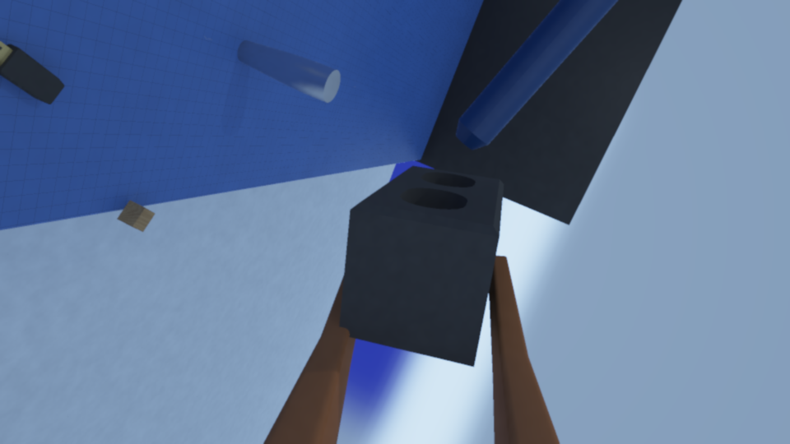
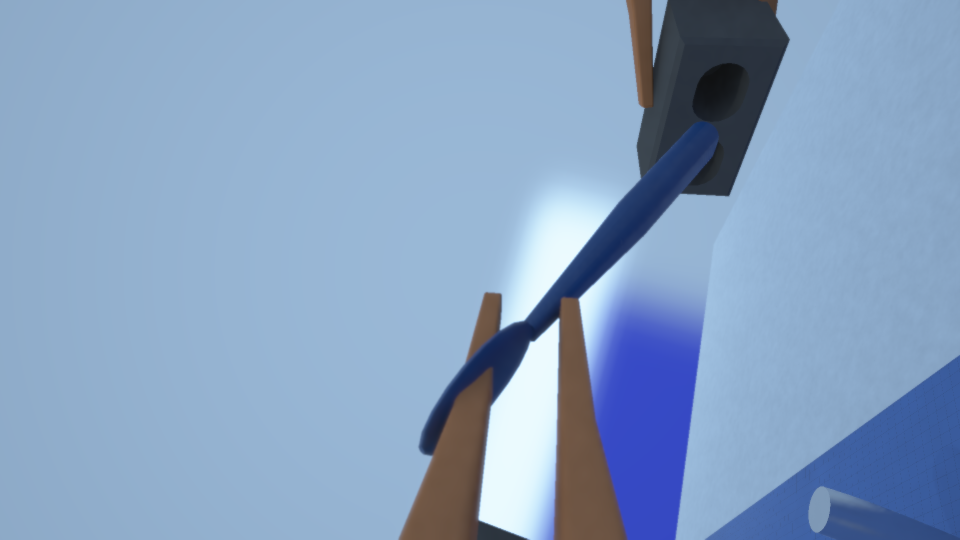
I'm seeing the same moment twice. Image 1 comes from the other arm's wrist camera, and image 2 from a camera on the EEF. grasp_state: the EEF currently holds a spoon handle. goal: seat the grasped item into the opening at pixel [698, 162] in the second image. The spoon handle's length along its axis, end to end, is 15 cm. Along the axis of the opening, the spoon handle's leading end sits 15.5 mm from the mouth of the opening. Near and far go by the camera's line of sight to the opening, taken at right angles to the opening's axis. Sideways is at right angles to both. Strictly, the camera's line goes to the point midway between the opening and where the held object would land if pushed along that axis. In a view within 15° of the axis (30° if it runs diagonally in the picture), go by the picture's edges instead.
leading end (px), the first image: (464, 142)
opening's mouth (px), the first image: (448, 179)
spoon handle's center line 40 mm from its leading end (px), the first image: (570, 21)
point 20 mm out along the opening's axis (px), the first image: (457, 119)
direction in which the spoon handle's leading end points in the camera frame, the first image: [-0.62, 0.71, 0.33]
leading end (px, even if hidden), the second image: (706, 136)
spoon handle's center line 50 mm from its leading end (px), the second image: (639, 210)
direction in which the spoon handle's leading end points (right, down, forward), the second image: [0.63, -0.59, 0.51]
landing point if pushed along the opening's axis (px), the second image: (699, 114)
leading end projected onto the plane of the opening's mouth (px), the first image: (456, 194)
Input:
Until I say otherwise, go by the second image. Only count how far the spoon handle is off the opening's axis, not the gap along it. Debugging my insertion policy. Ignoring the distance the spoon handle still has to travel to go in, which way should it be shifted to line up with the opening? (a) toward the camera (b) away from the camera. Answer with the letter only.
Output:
b
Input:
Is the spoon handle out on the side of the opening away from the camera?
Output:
No
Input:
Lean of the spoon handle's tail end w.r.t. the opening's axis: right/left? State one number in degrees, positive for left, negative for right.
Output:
29
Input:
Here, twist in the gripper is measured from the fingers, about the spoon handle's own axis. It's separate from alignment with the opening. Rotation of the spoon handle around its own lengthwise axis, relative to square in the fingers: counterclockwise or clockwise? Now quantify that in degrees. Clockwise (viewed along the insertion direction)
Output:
0 deg
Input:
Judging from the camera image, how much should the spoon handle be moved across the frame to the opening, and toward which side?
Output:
5.0 mm toward the left
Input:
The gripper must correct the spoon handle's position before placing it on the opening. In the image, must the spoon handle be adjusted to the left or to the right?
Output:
To the left
